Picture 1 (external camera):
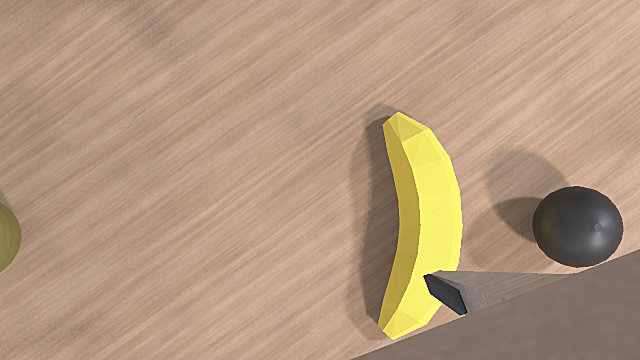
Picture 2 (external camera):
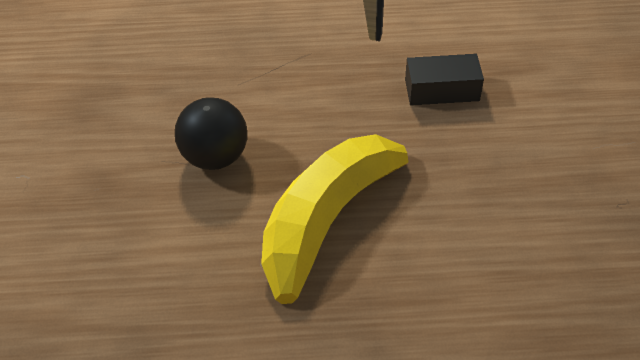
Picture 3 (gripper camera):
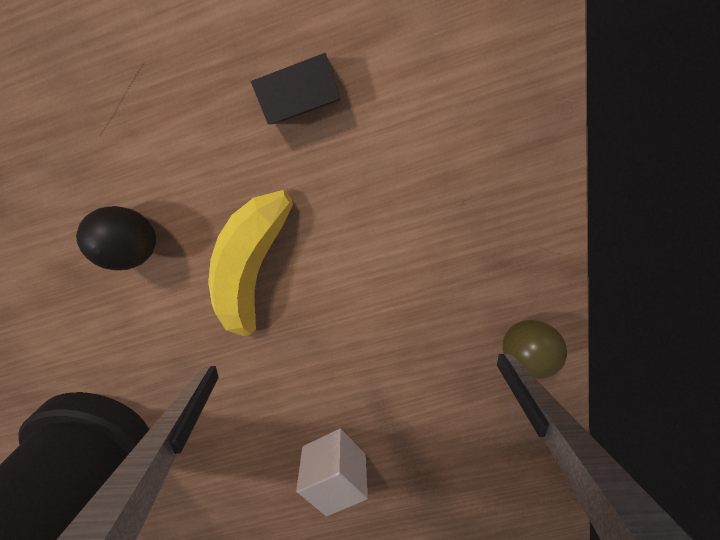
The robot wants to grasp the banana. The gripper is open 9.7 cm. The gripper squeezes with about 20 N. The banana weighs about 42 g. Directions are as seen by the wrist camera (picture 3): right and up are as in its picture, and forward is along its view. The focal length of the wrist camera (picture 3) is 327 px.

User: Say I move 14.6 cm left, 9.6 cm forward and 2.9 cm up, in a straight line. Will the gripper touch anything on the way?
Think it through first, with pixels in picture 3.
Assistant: Path of the gripper's tip: [358, 365] to [131, 276]
Height above the table: 11.2 cm to 0.8 cm
After 14.9 cm, a finger hits the banana at [235, 278].
Answer: Yes

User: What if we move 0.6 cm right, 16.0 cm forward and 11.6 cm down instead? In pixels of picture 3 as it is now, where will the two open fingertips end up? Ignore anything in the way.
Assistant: [308, 450] and [424, 445]

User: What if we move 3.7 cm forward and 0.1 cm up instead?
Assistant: [252, 344] and [463, 336]
